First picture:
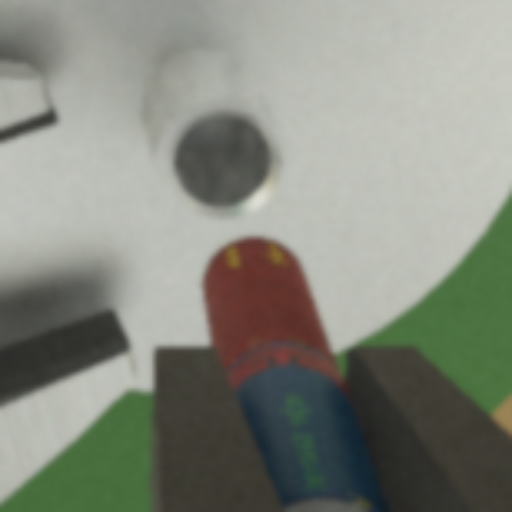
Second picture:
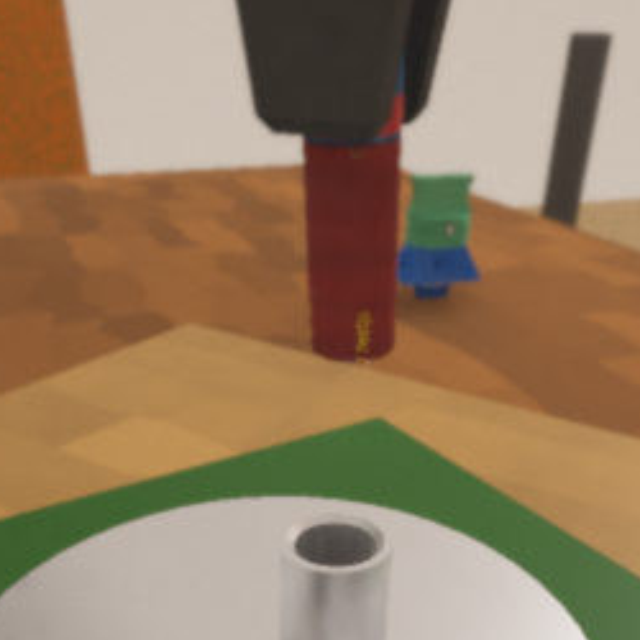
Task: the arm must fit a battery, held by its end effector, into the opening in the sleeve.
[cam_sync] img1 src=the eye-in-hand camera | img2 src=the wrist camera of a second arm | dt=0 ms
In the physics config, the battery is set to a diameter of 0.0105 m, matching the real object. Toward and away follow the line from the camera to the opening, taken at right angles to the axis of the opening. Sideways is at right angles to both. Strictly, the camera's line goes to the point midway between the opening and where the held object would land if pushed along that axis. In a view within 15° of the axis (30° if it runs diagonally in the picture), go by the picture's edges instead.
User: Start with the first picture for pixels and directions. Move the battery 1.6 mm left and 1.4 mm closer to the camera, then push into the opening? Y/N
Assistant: No. That move goes the wrong way. Swing the battery's rear end 3° right and 2° farther from the camera, pivoting on its tip. Move the battery 1.6 mm right and 1.4 mm closer to the camera. Then guide it straight in.
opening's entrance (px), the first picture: [223, 164]
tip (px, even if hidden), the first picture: [253, 283]
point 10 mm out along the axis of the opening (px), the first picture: [235, 194]
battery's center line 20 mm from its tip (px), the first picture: [278, 381]
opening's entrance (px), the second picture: [335, 538]
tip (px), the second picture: [352, 347]
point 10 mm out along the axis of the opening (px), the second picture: [337, 479]
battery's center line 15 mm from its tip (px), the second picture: [352, 217]
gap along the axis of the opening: 29.5 mm
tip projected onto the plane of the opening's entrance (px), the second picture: [345, 544]
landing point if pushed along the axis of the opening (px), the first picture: [215, 179]
